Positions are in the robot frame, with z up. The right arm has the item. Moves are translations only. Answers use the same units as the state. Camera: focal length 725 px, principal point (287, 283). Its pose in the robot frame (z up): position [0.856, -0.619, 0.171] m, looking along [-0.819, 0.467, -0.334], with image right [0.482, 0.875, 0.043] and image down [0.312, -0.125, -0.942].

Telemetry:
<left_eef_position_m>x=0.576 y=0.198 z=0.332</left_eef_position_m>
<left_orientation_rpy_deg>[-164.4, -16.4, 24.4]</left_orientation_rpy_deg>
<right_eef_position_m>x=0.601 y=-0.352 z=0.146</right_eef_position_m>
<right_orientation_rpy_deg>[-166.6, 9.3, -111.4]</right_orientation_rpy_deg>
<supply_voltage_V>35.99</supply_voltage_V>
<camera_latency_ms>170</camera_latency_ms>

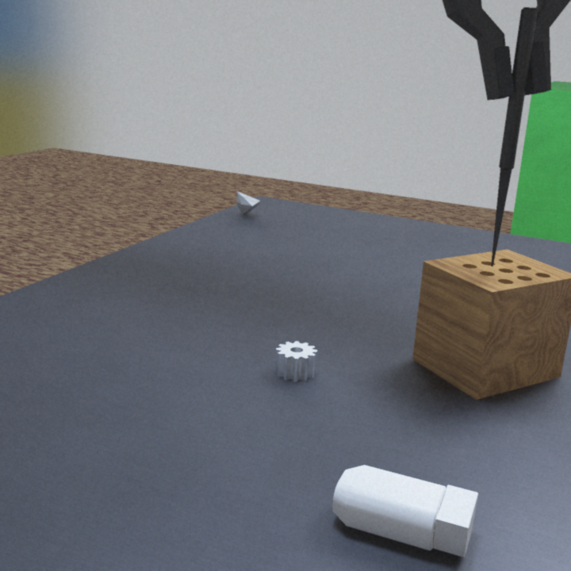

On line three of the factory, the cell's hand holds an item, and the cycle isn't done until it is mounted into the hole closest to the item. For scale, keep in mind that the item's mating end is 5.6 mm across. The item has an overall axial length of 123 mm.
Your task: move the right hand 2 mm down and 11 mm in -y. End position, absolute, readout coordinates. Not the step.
x=0.601 y=-0.363 z=0.144
